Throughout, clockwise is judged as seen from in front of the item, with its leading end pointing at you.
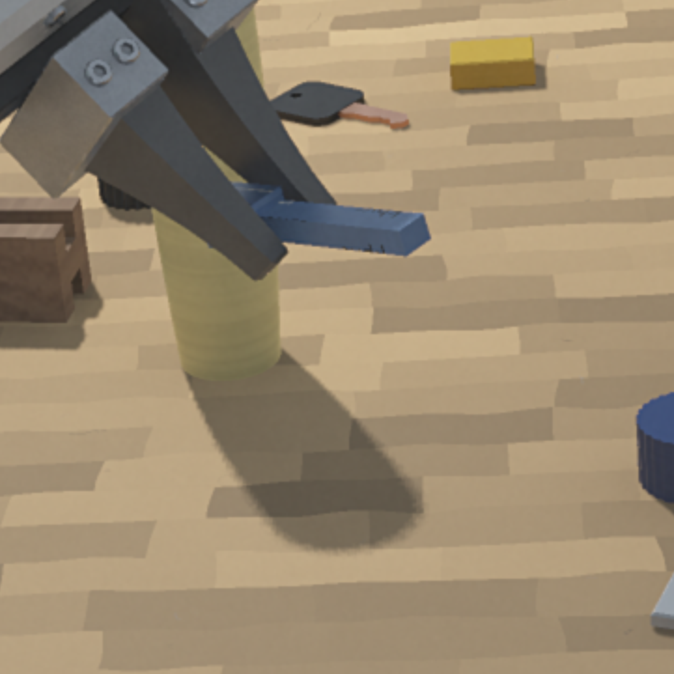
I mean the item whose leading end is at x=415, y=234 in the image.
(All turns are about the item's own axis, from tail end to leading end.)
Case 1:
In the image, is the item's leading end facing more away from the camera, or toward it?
Toward
